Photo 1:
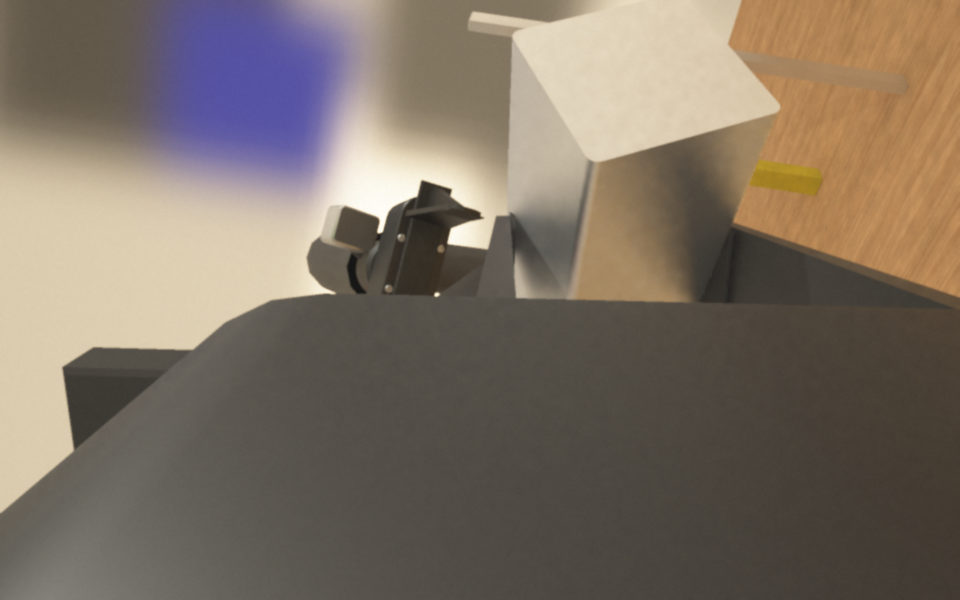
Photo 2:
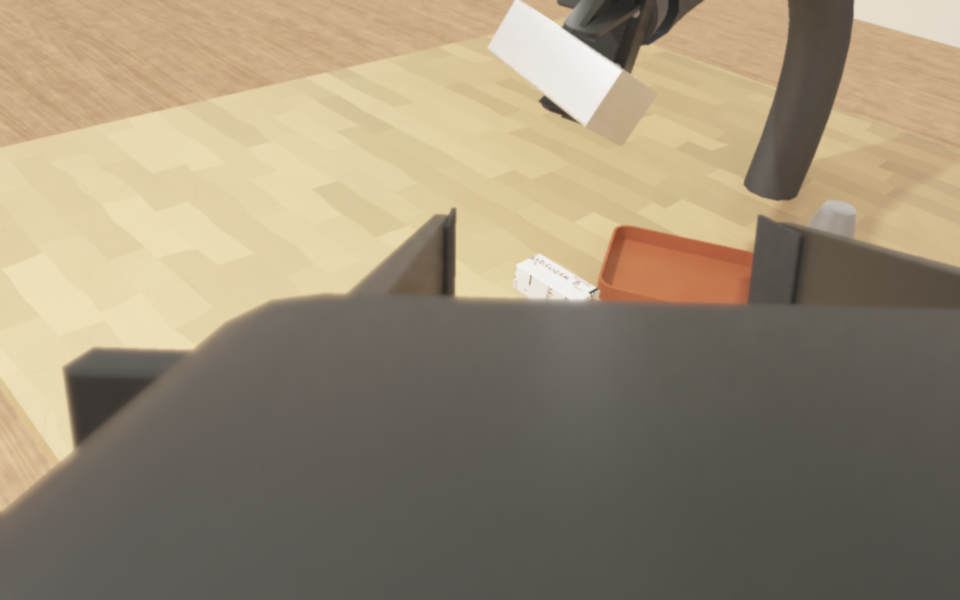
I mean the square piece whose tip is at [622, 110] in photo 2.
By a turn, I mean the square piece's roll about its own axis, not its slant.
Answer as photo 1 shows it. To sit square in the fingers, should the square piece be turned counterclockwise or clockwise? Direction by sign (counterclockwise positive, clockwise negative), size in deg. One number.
-22
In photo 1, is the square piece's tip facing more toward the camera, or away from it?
Away
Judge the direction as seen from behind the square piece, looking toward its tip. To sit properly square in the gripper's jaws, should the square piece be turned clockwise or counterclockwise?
Clockwise
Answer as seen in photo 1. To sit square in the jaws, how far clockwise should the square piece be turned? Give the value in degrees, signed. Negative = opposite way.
+22
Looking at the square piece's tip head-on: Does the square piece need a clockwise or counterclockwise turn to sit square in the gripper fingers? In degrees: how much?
Counterclockwise, 22°
